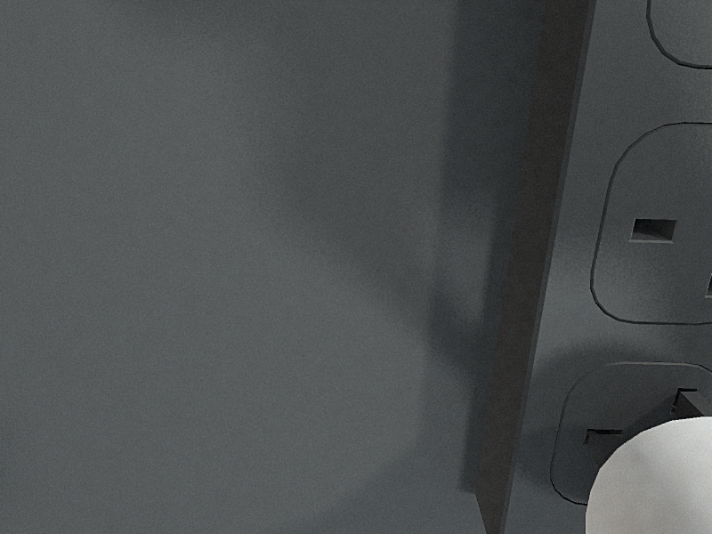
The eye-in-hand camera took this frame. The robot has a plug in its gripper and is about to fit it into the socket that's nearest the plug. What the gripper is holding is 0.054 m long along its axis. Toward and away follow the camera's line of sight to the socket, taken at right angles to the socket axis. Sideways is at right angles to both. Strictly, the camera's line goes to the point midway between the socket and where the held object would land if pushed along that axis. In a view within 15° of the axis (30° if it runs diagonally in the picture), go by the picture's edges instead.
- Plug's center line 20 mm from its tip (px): [684, 505]
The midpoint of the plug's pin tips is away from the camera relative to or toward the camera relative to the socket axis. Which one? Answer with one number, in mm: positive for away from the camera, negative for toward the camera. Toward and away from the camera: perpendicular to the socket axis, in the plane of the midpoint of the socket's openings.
0
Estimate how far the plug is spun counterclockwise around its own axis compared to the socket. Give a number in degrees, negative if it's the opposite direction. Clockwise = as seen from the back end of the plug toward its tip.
+1
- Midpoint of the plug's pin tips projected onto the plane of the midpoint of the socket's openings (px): [634, 439]
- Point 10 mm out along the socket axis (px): [656, 468]
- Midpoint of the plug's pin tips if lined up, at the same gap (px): [634, 439]
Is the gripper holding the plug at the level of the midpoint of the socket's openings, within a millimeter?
Yes
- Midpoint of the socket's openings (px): [634, 438]
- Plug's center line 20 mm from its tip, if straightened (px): [684, 505]
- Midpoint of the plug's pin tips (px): [634, 439]
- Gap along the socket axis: 0 mm
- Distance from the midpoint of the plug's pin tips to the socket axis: 0 mm
